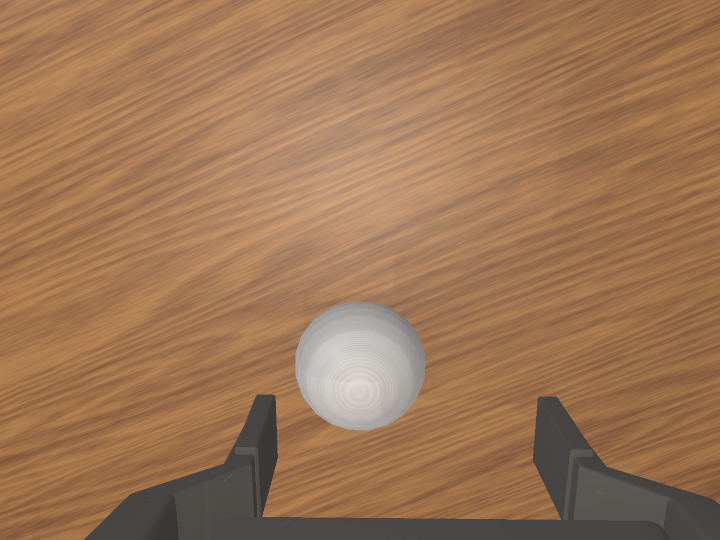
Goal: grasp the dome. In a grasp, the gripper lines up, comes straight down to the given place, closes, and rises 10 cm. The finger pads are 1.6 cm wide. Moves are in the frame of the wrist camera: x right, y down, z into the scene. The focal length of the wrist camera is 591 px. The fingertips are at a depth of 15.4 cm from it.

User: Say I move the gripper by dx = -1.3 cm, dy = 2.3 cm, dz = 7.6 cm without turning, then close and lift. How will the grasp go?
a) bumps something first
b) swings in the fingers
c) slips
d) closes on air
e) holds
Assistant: c
